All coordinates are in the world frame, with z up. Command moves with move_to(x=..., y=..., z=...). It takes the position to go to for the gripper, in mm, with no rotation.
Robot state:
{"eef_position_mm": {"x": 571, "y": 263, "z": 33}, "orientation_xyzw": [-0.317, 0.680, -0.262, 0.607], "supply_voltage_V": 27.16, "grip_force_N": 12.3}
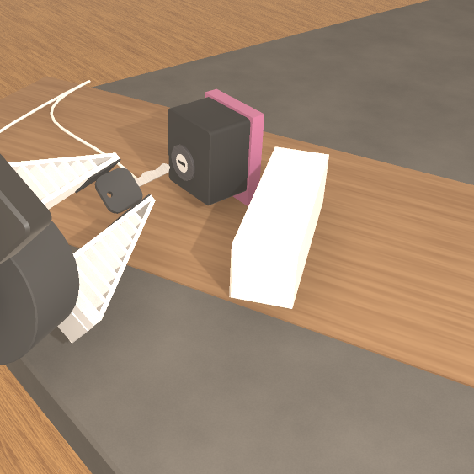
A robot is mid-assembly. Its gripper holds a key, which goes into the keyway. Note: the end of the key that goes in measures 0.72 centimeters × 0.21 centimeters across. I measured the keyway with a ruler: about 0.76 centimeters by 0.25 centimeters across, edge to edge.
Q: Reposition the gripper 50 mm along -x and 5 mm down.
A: move_to(x=521, y=263, z=28)
